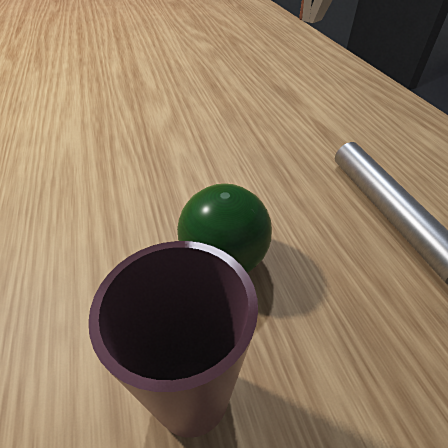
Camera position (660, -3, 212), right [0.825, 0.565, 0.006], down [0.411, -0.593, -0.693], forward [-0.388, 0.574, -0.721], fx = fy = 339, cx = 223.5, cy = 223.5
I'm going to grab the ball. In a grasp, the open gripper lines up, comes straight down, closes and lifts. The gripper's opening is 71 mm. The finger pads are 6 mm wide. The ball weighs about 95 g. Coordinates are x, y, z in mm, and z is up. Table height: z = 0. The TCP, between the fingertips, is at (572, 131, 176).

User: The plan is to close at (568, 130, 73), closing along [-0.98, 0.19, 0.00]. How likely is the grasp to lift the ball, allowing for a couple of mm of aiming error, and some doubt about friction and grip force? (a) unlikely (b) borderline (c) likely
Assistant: a
